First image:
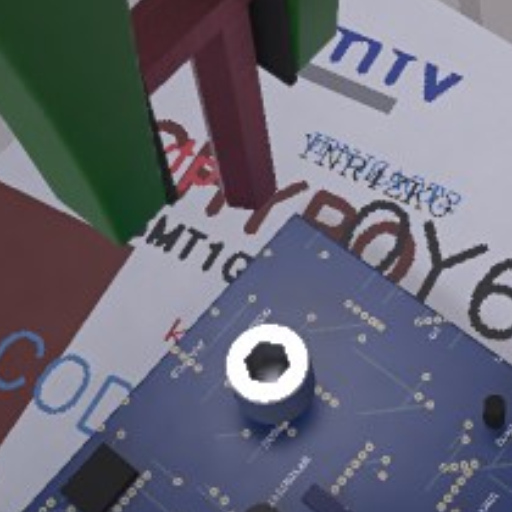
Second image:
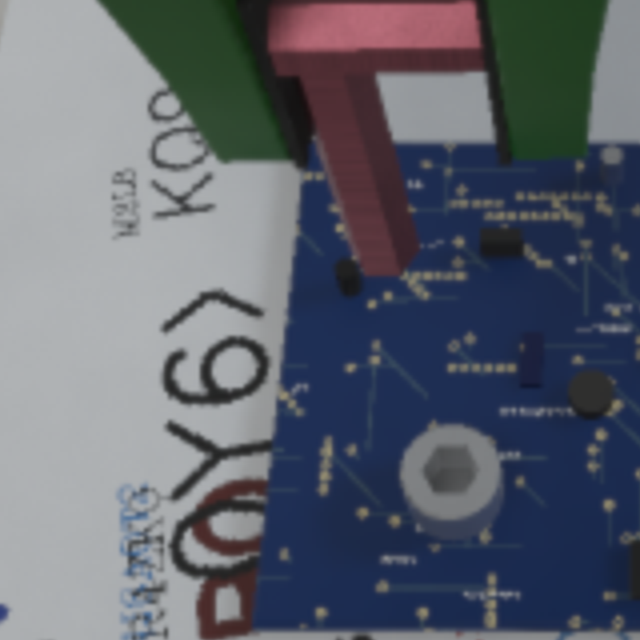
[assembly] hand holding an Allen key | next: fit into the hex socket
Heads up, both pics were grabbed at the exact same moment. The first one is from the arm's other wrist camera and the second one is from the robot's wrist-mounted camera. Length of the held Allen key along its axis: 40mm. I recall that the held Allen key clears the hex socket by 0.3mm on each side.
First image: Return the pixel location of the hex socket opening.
[267, 362]
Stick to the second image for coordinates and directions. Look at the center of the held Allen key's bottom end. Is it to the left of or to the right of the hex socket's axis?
Left
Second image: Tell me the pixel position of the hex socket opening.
[450, 470]
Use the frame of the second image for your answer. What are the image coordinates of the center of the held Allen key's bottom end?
[386, 251]
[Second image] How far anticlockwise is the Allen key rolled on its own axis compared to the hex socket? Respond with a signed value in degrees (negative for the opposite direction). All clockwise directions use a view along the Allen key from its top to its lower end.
0
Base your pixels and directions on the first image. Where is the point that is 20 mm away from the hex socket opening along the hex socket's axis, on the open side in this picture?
[248, 307]
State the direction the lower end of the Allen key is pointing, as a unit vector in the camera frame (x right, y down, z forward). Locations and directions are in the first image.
[0.02, 0.53, 0.85]
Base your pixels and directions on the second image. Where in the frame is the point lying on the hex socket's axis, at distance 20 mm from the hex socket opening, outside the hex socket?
[438, 412]
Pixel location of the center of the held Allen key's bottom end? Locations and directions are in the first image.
[248, 188]
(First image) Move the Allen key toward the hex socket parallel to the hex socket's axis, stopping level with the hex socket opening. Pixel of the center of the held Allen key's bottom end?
[298, 361]
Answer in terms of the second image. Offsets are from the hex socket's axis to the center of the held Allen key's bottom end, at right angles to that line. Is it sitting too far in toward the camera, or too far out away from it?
Too far out away from it
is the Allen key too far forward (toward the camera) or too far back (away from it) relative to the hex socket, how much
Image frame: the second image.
too far back, 4.2 mm
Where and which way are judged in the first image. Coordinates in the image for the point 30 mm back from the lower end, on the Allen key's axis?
[217, 33]
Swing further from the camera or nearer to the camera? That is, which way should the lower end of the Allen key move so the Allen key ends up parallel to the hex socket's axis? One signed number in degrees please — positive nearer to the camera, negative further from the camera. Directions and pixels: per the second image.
-1
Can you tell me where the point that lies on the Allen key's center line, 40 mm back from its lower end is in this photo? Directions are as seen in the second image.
[314, 7]
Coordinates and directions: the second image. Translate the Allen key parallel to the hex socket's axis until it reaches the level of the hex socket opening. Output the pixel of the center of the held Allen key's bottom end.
[429, 442]
